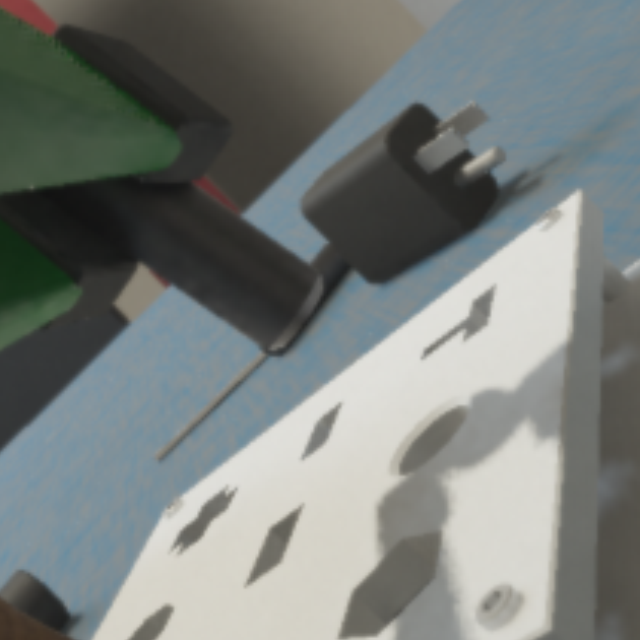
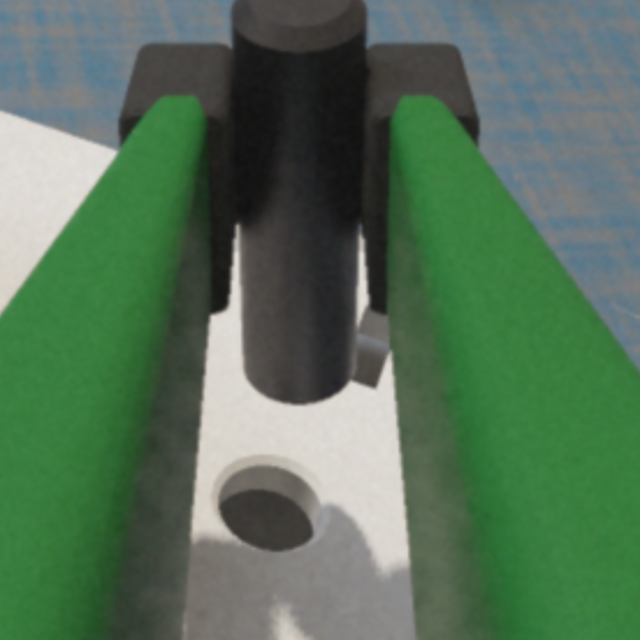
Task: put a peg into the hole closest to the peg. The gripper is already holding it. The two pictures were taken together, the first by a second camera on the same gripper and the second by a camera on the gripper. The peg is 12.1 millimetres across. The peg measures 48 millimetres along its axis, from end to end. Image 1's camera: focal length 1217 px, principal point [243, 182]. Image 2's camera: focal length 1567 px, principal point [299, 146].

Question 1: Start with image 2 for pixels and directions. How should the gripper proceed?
Swing the peg's back end 11 degrees right and 2 degrees away from the camera, pivoting on its tip. Shift the peg 1 mm right. Then push it straight in.
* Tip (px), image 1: [302, 317]
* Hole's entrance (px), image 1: [429, 435]
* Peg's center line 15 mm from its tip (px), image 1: [204, 248]
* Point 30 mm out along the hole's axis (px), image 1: [265, 267]
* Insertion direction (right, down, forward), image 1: [0.70, 0.72, 0.06]
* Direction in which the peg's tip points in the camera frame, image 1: [0.82, 0.57, 0.03]
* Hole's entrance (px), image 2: [271, 502]
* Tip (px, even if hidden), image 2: [299, 372]
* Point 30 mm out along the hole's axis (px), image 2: [323, 321]
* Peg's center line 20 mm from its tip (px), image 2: [299, 233]
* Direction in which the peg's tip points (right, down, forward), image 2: [0.00, 0.78, 0.63]
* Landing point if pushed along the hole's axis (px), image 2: [262, 502]
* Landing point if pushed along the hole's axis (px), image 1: [423, 441]
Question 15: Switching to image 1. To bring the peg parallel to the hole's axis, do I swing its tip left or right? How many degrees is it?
11 degrees left
